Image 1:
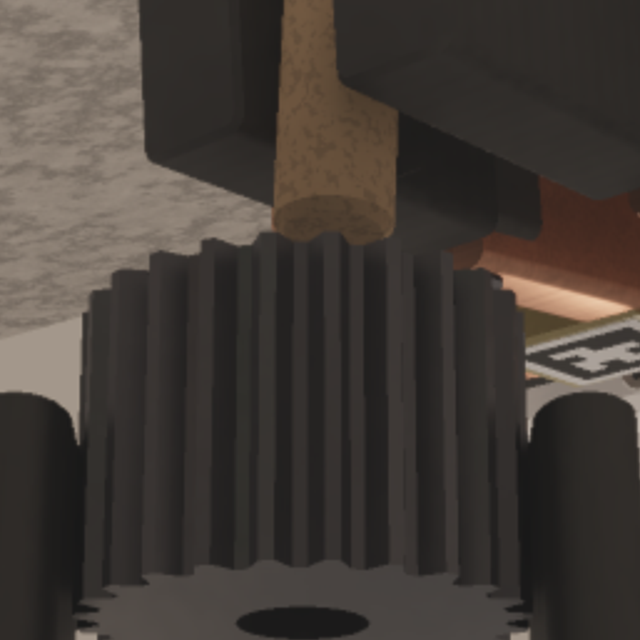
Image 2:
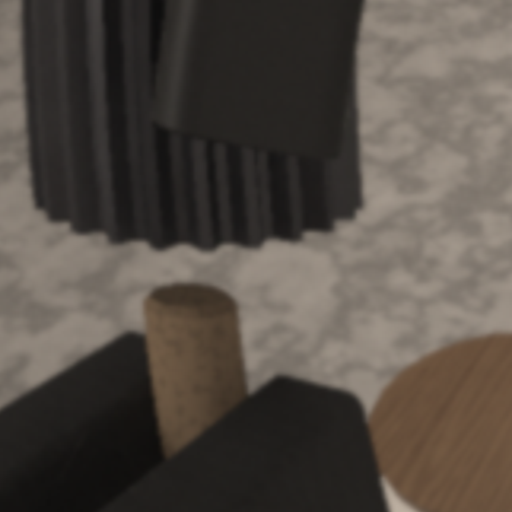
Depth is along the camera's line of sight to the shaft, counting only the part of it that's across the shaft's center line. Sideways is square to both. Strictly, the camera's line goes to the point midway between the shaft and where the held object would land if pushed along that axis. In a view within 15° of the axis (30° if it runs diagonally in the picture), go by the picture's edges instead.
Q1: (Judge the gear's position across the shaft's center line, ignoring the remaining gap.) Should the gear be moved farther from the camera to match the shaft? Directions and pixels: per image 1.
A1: Yes
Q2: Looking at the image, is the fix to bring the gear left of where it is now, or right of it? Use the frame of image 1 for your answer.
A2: The fix is to bring it right.
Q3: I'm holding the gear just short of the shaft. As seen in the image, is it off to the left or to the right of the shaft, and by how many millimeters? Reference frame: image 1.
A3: To the left, 1.7 mm
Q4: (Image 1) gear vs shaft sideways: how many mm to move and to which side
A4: 1.7 mm, right
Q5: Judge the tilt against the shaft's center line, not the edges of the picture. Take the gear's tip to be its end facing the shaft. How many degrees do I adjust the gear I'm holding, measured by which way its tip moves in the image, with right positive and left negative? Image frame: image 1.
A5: 2°
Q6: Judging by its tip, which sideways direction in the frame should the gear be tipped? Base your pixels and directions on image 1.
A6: Right
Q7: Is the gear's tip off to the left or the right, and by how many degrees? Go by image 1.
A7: The left, 2°
